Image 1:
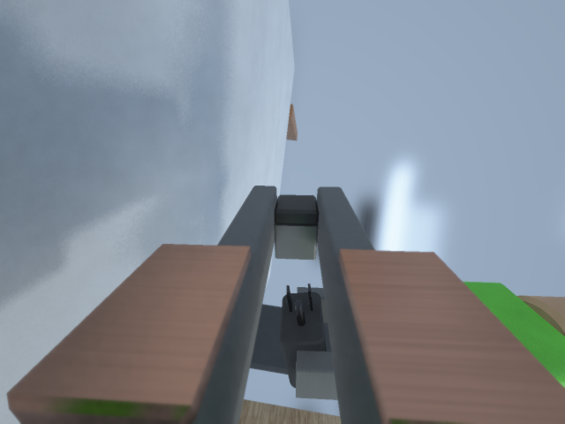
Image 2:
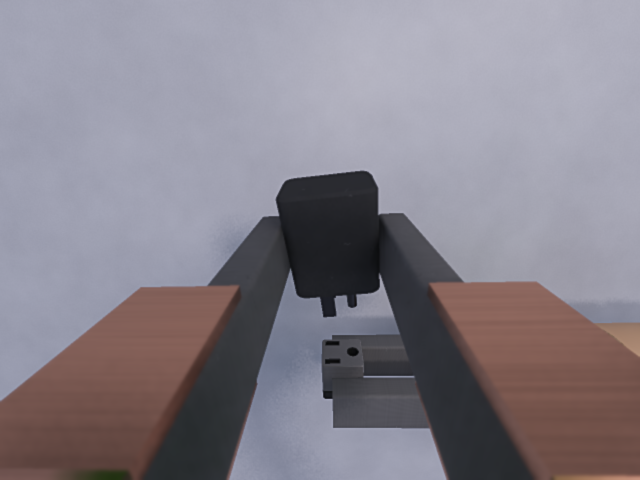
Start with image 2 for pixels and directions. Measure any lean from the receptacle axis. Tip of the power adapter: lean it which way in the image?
Left

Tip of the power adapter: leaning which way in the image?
Right

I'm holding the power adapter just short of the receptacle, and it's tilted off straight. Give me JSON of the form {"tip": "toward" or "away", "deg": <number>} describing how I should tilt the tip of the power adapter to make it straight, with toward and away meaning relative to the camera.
{"tip": "toward", "deg": 8}

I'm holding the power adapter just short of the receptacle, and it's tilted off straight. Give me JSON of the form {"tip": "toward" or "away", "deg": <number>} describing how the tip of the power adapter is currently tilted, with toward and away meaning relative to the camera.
{"tip": "away", "deg": 8}

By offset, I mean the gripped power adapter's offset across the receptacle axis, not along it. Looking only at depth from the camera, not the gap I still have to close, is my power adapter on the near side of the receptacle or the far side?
It's on the near side.

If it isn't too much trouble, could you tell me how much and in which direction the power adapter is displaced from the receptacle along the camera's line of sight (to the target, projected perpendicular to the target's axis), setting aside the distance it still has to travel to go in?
2 mm toward the camera
